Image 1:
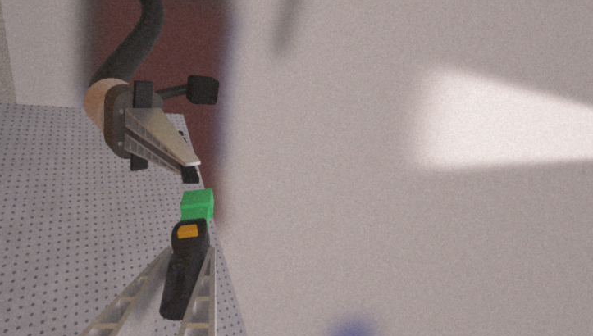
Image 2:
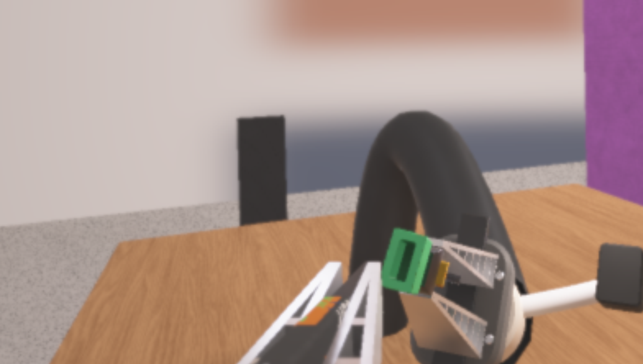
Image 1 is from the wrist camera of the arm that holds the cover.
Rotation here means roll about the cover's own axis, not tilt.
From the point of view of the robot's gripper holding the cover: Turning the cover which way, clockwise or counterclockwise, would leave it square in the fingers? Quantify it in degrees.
Clockwise, 4°

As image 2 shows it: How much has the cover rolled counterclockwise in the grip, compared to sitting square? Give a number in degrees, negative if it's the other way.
-4
